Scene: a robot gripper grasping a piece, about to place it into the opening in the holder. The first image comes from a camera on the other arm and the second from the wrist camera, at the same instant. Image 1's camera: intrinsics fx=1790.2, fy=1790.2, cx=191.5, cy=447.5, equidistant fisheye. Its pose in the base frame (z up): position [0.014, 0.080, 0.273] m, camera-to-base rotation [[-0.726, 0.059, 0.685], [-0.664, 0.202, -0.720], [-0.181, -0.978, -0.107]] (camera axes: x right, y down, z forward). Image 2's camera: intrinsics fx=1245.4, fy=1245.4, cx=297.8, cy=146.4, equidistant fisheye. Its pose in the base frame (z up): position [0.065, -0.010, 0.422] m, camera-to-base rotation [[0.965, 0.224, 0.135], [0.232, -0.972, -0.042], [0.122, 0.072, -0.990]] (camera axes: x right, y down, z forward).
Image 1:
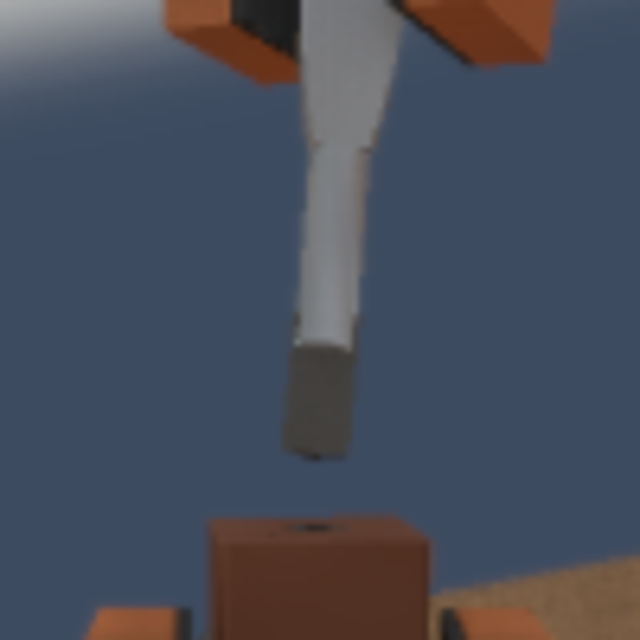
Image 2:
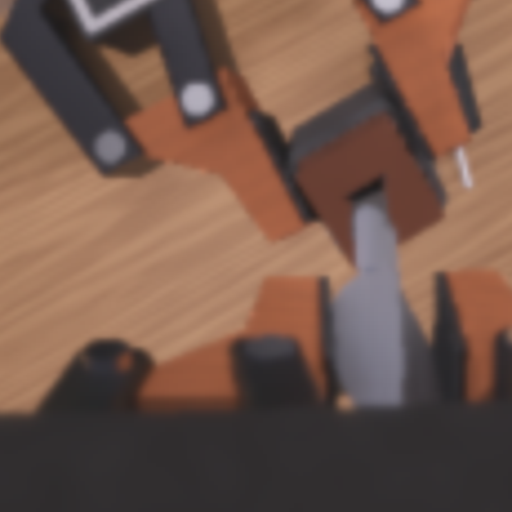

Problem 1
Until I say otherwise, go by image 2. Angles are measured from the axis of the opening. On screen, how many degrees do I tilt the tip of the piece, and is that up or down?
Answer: 12.7°, down
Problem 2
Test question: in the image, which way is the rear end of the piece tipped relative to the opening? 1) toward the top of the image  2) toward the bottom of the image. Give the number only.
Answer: 2
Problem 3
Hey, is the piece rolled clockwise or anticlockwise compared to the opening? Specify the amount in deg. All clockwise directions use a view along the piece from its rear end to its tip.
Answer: Unclear from this view: probably between 11.0 degrees clockwise and 19.0 degrees anticlockwise. A closer look or another angle would help.
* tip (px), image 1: (314, 455)
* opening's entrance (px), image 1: (313, 529)
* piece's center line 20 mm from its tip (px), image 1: (336, 199)
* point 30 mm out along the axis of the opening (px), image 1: (311, 132)
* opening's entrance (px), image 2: (371, 196)
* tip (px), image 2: (372, 205)
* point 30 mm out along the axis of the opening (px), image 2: (382, 255)
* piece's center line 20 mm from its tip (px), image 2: (379, 277)
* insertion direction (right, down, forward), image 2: [0.01, -0.19, 0.98]
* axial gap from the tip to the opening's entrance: 6 mm
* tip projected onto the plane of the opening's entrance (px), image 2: (370, 195)
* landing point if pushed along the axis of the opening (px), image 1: (314, 529)
